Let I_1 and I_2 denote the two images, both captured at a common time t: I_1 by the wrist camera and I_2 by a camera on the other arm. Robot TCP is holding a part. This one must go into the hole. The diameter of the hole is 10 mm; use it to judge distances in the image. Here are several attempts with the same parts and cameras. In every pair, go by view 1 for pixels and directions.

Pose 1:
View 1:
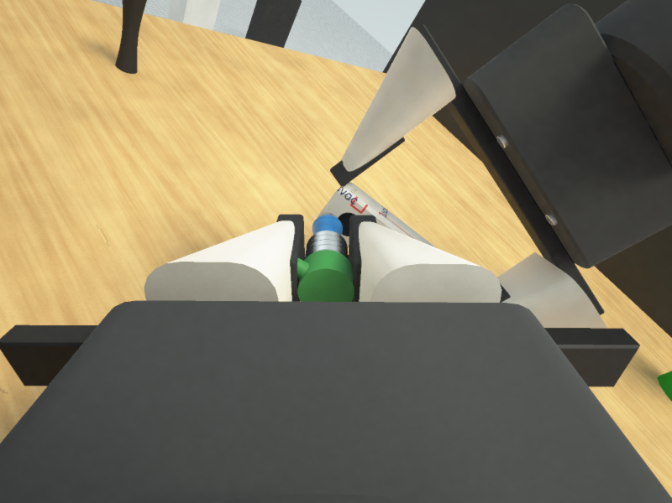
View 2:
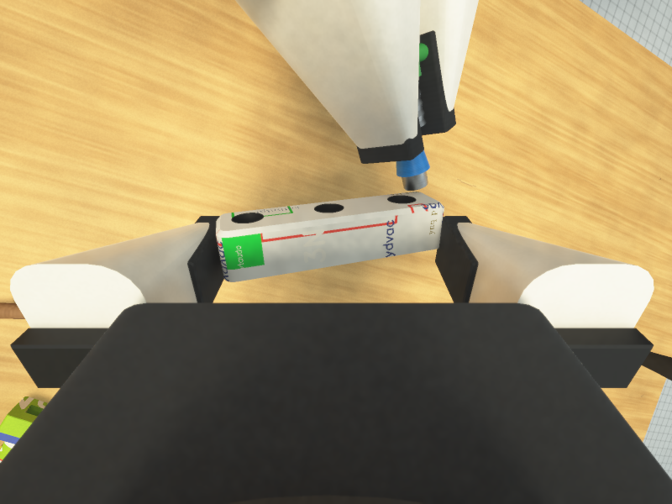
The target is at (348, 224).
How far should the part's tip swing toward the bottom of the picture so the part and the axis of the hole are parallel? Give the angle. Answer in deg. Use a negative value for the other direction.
10

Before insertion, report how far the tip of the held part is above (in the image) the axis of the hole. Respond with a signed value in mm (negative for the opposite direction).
1.5

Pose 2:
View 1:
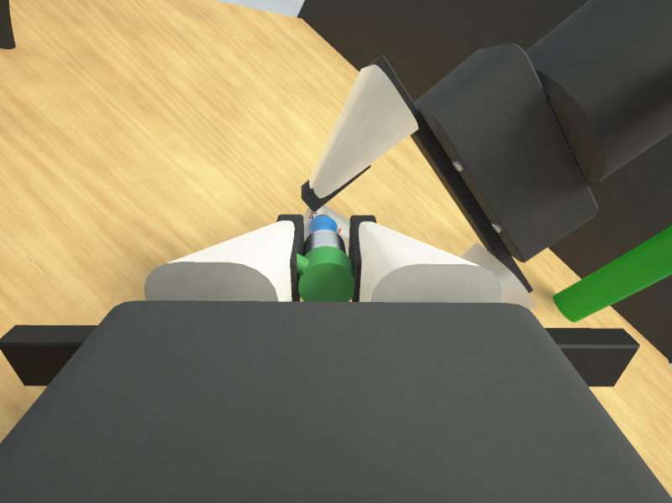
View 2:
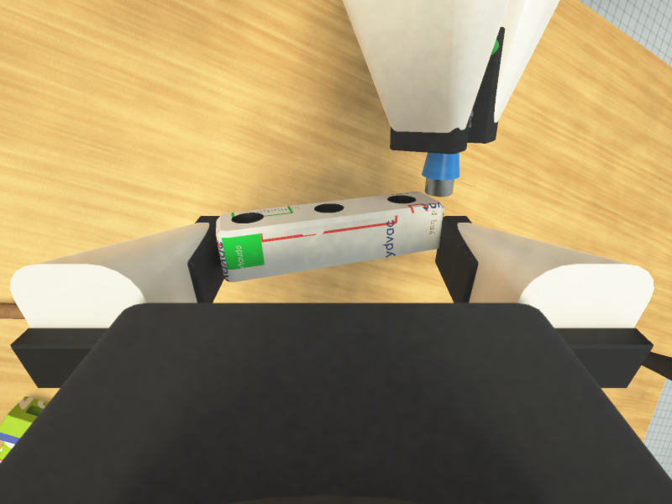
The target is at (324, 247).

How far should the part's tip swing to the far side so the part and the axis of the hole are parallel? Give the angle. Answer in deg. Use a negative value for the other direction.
-2

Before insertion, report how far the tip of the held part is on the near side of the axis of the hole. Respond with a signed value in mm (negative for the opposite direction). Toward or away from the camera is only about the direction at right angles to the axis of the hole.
12.9

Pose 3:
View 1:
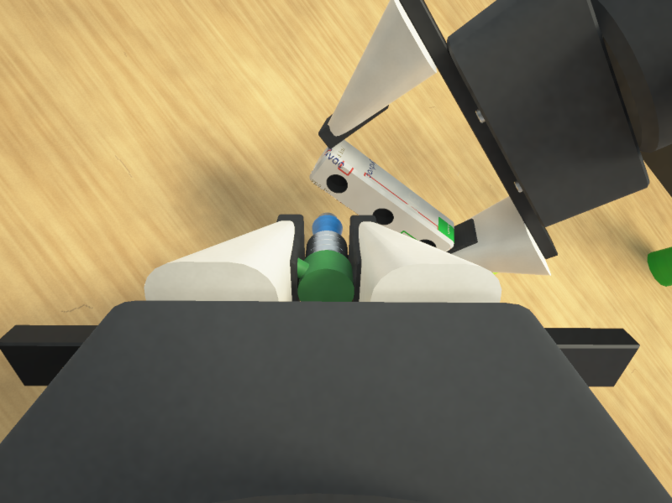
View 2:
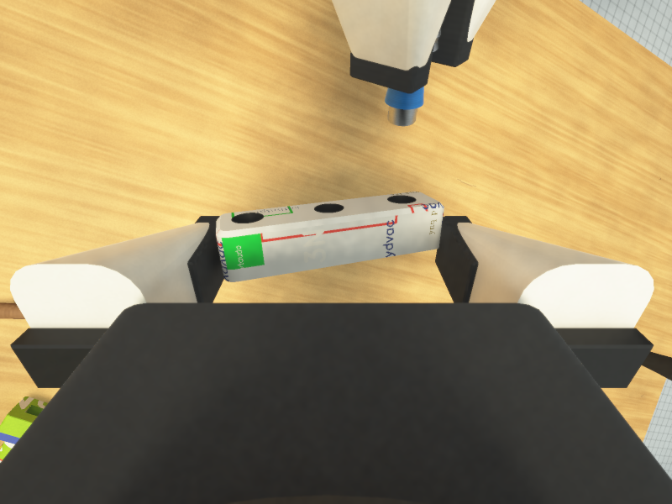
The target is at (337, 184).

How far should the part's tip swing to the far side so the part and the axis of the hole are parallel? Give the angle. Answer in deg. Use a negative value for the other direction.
-18

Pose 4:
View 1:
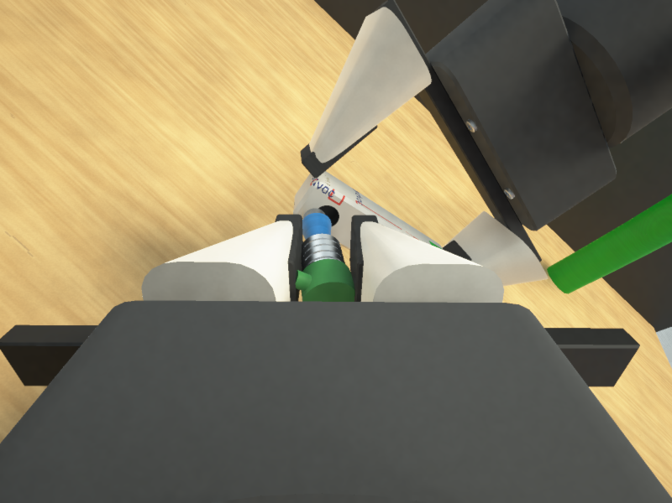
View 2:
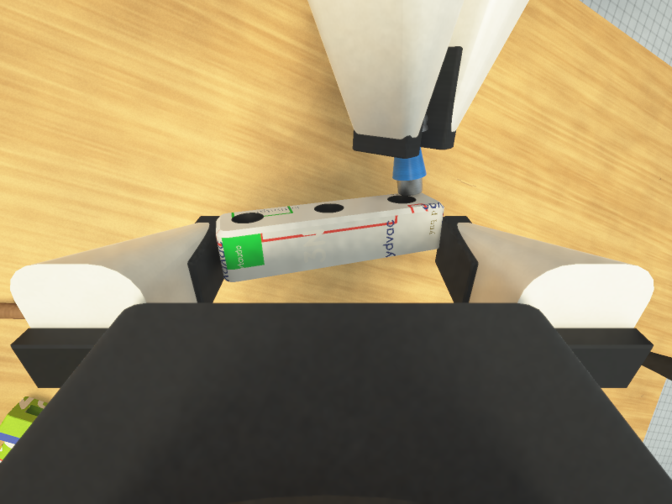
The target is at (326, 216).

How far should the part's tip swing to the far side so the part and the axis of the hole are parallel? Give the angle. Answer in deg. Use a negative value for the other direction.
5

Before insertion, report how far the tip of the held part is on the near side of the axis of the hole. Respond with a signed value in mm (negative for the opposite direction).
0.8

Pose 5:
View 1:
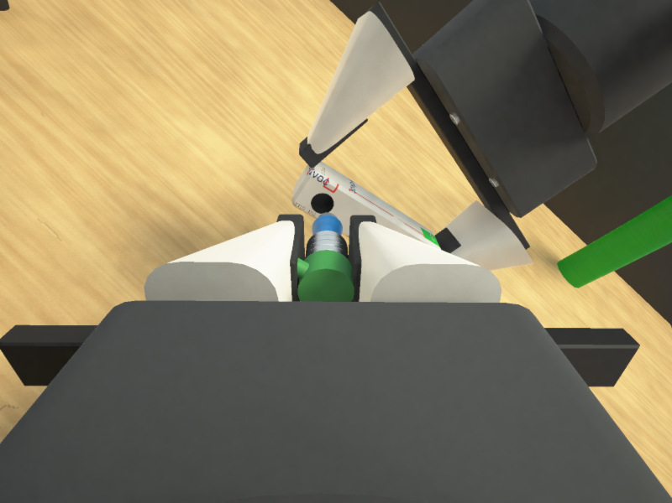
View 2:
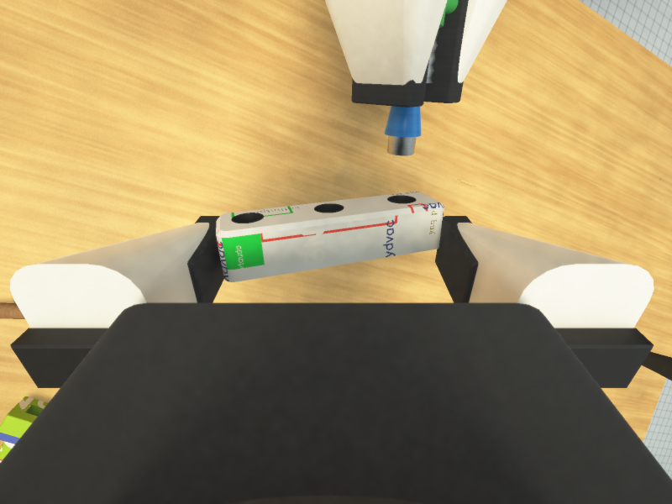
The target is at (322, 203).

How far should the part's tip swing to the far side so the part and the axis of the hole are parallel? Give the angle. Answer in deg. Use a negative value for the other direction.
-3

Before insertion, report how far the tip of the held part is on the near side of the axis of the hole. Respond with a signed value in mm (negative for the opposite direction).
-0.1
